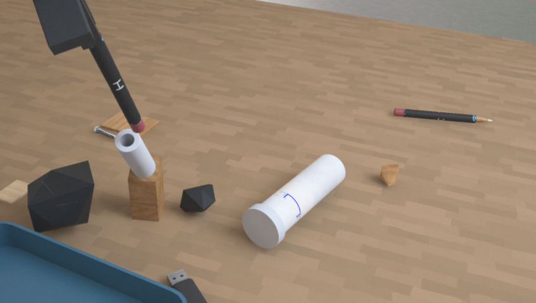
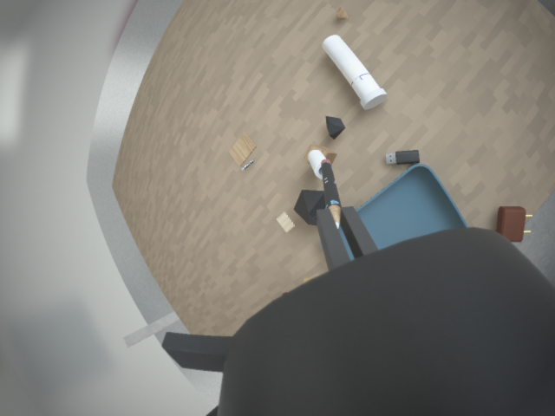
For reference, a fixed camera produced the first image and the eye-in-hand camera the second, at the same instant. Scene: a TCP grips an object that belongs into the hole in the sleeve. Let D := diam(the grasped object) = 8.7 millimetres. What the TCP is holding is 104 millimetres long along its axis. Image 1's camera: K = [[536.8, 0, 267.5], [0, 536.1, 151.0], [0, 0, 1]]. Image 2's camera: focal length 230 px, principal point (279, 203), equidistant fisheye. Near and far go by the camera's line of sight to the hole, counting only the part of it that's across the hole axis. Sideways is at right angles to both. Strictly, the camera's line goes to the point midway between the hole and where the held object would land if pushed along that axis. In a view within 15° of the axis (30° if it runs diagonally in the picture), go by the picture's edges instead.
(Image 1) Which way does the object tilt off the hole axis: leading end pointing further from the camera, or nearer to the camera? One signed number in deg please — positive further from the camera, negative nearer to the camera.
-8
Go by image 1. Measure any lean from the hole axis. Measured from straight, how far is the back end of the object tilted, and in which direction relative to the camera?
8°, away from the camera
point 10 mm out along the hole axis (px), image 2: (325, 174)
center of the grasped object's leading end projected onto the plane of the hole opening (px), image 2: (323, 160)
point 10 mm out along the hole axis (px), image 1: (123, 133)
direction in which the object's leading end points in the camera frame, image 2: [0.13, -0.46, 0.88]
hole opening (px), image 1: (127, 140)
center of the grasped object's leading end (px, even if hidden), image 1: (138, 128)
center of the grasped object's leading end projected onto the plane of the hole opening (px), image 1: (142, 134)
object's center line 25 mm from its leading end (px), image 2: (327, 172)
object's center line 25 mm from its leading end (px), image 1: (127, 106)
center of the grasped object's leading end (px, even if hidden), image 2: (325, 163)
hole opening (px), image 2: (323, 171)
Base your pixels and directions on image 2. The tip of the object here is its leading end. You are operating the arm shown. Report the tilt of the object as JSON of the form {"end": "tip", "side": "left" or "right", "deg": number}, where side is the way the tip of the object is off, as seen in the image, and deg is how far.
{"end": "tip", "side": "right", "deg": 7}
